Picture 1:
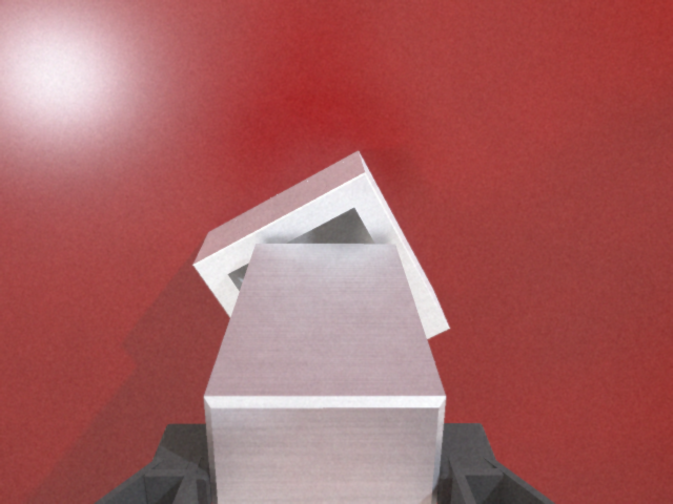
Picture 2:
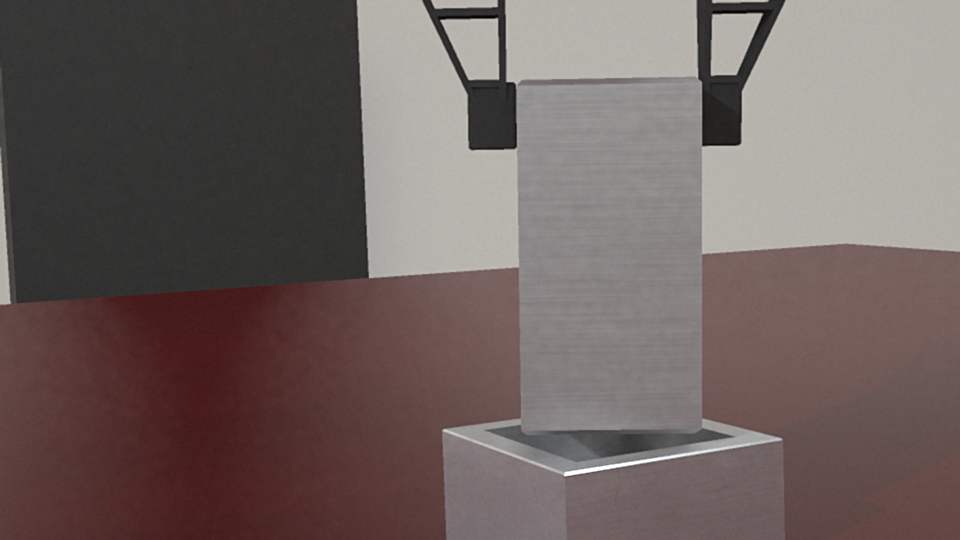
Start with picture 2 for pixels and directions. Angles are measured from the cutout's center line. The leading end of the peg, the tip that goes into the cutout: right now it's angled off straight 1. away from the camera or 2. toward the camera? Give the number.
1
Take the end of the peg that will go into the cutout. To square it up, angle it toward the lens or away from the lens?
Toward the lens
